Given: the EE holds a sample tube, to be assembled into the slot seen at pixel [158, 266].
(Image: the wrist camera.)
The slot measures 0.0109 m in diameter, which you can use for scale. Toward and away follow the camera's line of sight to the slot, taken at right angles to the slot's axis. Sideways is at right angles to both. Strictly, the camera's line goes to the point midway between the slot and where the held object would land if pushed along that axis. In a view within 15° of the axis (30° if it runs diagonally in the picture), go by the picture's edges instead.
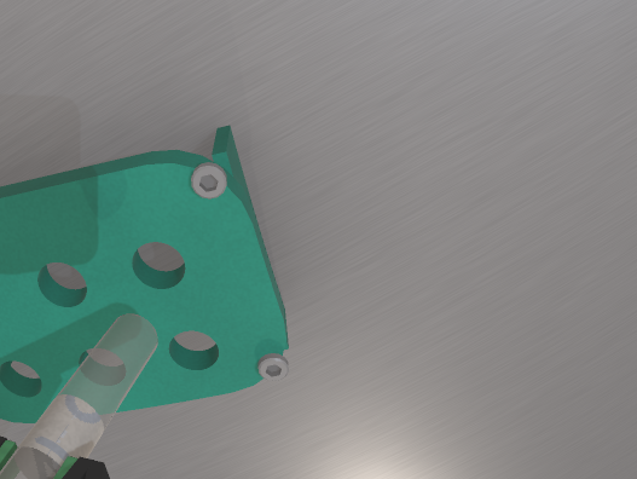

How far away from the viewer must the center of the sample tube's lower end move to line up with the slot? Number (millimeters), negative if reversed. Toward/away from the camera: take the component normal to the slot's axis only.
-9.5
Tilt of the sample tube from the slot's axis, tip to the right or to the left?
right
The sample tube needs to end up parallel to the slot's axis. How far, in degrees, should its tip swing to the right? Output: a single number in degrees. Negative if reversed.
-15
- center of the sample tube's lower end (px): x=137, y=332
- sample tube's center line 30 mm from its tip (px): x=66, y=432
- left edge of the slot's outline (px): x=132, y=258
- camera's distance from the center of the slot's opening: 13.2 cm
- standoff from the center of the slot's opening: 10.4 mm
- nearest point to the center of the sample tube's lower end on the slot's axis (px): x=151, y=294
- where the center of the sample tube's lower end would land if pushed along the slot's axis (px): x=144, y=302
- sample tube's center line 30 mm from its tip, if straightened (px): x=113, y=444
